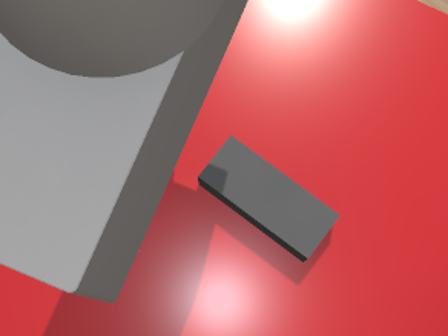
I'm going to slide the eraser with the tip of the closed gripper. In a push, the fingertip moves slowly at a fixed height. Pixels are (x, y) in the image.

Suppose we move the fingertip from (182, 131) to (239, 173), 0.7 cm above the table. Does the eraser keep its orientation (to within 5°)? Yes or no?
Yes

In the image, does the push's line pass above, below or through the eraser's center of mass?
Through it
